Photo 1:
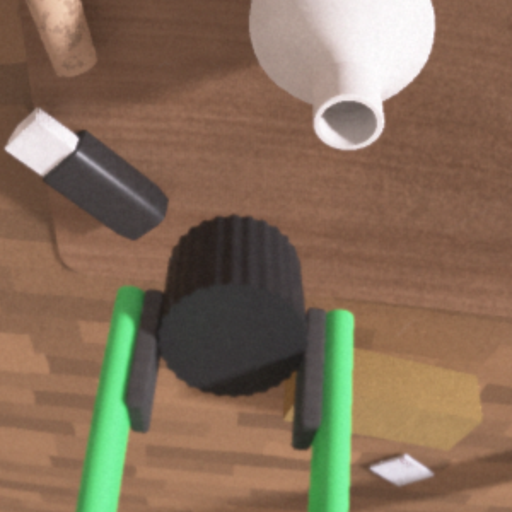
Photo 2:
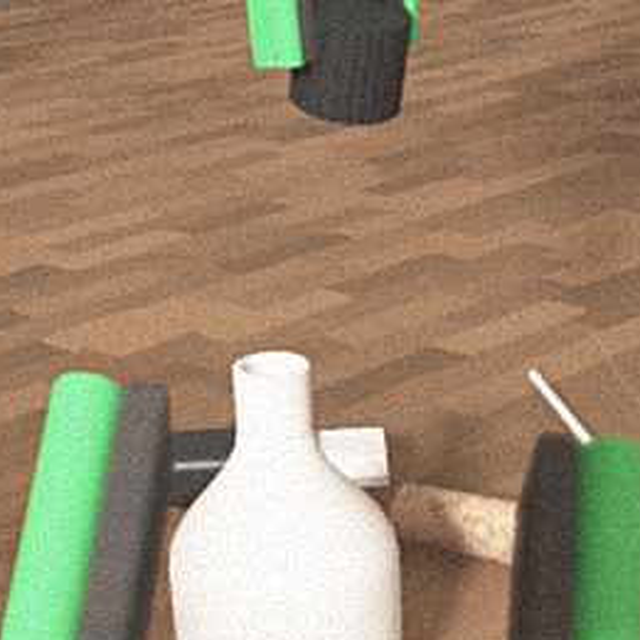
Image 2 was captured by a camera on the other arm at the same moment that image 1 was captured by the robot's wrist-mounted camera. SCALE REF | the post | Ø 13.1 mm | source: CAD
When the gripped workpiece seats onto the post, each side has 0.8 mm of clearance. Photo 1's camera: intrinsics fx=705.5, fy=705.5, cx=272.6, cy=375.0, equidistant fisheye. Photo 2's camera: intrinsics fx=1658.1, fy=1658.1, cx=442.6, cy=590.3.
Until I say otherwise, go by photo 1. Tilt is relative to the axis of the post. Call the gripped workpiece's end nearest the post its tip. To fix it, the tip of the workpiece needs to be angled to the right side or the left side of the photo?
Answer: It needs to be angled to the right side.
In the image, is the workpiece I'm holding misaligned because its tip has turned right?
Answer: No
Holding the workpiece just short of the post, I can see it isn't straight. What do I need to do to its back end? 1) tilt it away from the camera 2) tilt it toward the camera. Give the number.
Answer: 1
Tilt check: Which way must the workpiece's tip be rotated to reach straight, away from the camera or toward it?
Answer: The tip must be rotated 14° toward the camera.
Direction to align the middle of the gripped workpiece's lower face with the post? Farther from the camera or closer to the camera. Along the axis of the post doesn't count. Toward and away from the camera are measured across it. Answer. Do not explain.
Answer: farther
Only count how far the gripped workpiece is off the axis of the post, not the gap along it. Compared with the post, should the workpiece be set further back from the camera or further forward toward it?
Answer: Further back
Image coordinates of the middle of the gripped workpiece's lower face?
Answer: (234, 271)
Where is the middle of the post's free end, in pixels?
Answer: (348, 123)
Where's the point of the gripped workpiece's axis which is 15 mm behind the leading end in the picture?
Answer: (233, 341)
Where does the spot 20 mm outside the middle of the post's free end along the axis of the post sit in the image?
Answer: (352, 196)
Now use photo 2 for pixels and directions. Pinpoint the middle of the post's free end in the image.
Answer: (271, 364)
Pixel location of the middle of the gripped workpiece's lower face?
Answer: (344, 101)
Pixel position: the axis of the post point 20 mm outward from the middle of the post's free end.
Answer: (263, 250)
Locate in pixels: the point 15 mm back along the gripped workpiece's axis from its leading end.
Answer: (354, 12)
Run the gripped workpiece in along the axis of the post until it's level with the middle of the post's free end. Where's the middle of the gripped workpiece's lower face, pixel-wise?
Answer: (355, 340)
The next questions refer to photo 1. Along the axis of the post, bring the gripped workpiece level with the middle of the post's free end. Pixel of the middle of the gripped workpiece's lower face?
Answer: (252, 100)
